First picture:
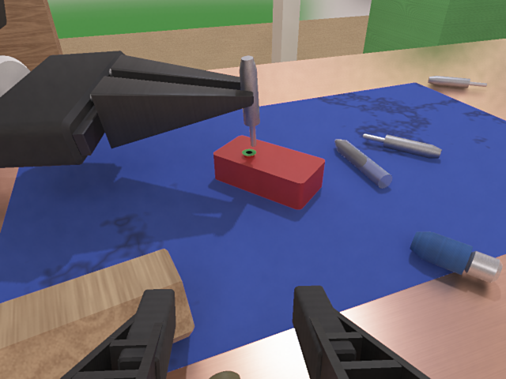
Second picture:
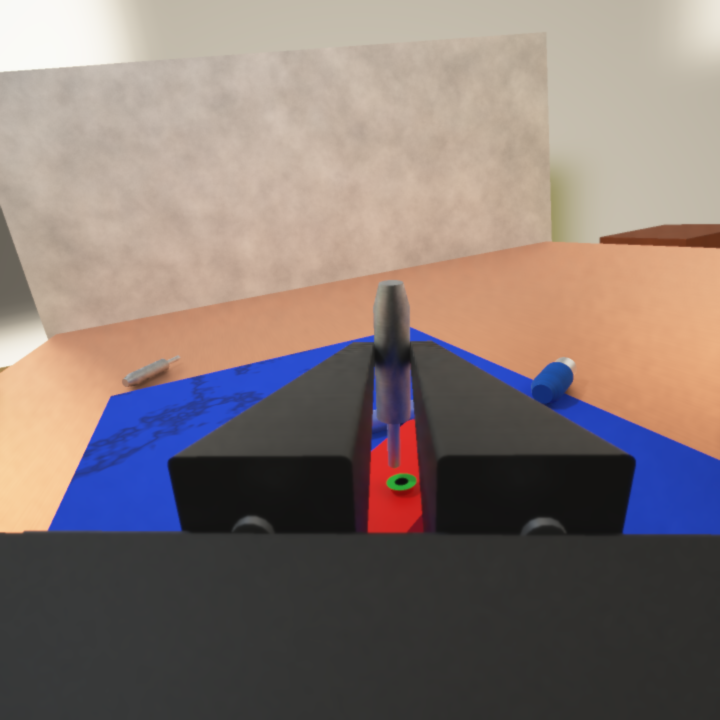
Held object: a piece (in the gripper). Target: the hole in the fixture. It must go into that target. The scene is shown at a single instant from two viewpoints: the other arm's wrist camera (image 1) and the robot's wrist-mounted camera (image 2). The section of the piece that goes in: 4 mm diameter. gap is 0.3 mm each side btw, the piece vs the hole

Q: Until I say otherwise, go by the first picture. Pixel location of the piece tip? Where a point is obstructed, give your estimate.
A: (253, 145)

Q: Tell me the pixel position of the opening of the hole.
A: (249, 152)

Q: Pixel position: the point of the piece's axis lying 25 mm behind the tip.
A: (251, 112)

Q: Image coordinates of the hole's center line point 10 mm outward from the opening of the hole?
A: (249, 139)

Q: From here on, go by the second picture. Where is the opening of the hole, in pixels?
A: (401, 481)

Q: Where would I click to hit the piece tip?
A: (394, 465)

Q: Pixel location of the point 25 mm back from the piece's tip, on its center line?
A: (393, 395)

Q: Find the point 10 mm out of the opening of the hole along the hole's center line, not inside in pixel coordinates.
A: (397, 453)

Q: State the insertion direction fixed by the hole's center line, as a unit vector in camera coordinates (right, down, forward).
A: [0.14, 0.94, 0.30]

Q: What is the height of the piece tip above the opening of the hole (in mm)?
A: 4.1

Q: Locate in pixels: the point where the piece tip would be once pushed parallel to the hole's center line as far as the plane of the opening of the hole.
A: (395, 476)

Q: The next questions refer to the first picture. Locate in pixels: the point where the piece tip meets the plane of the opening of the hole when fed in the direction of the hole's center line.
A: (253, 151)

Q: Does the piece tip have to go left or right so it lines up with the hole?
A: left

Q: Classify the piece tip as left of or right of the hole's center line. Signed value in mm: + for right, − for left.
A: 3.1

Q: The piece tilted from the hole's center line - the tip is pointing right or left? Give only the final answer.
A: right

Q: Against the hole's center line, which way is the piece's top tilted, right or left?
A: left

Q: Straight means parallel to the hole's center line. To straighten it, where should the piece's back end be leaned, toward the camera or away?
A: It should be leaned away from the camera.

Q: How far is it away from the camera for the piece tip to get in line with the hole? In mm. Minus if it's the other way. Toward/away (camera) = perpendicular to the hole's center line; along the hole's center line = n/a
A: -1.7

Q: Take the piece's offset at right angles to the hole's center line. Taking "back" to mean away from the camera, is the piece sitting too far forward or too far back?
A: too far back
